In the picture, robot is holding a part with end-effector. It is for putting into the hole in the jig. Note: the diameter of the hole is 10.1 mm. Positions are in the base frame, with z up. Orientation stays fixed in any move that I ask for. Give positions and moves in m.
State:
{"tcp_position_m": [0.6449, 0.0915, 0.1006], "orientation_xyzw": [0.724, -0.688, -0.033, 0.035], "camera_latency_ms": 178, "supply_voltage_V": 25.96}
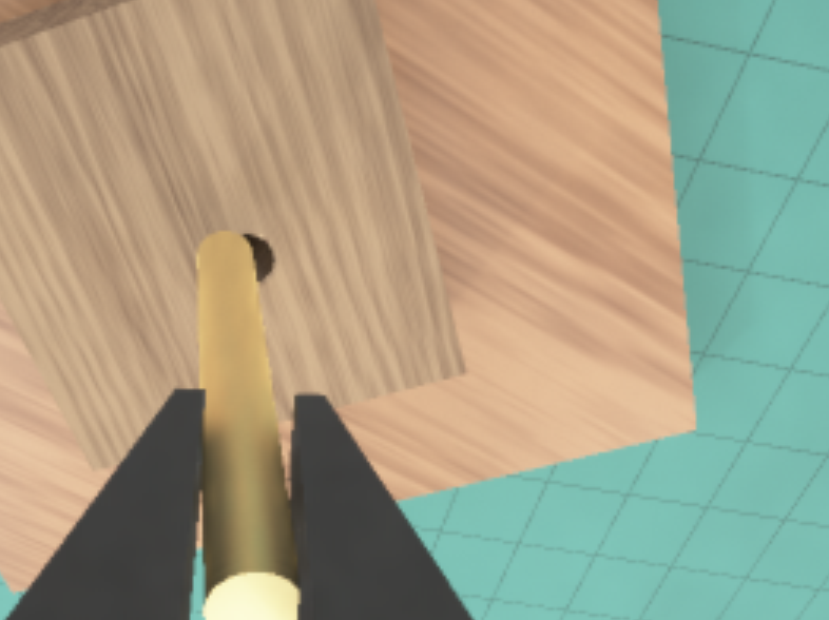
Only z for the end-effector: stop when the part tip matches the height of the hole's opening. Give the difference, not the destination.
[0.0000, 0.0000, -0.0070]
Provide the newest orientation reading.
[0.724, -0.688, -0.033, 0.035]
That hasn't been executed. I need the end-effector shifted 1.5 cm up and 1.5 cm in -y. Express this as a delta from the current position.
[0.0000, -0.0150, 0.0150]
